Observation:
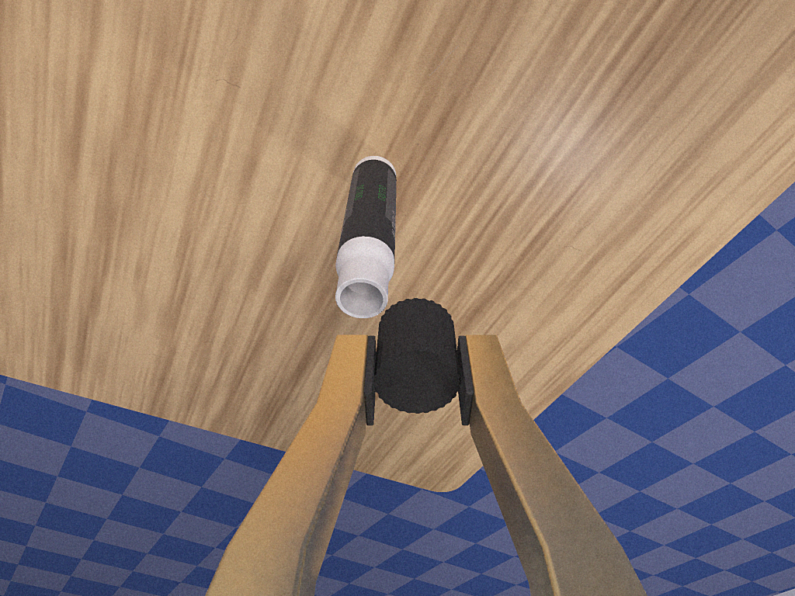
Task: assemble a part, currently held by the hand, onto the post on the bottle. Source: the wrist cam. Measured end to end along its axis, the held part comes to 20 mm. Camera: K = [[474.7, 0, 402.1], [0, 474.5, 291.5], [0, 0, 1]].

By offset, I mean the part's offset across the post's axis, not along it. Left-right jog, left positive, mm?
15 mm
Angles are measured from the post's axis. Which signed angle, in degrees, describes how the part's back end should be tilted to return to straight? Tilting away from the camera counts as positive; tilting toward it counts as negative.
+4.9°
